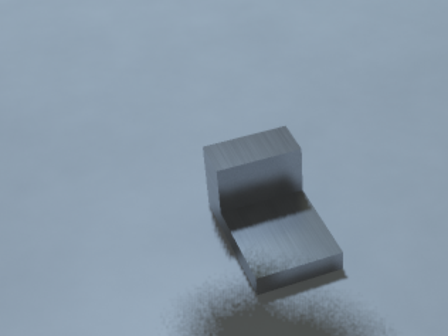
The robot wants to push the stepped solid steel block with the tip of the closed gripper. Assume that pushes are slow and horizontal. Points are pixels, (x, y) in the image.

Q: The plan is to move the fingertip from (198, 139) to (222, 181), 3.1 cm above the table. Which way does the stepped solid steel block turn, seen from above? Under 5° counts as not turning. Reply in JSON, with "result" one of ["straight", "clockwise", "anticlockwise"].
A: {"result": "anticlockwise"}

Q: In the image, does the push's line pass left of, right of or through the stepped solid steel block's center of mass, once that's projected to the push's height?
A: Left of it

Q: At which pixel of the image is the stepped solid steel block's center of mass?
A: (264, 202)

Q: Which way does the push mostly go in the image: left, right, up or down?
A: down
